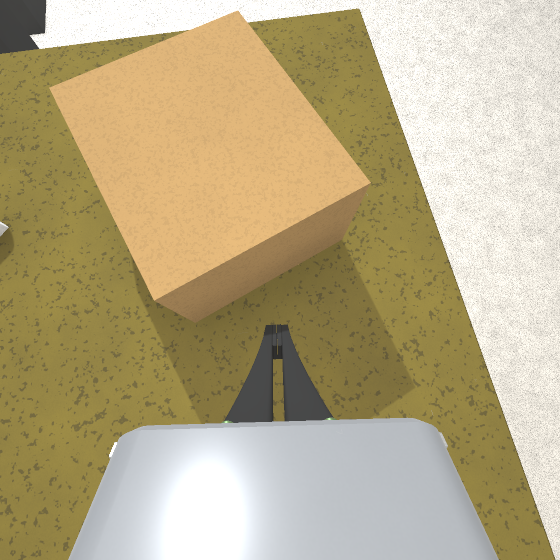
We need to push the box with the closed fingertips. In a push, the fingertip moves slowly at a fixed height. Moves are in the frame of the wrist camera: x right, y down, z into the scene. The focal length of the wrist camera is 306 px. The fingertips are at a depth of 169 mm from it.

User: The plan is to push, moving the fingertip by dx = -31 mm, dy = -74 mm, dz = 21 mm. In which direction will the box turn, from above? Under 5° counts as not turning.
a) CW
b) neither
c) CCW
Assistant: b
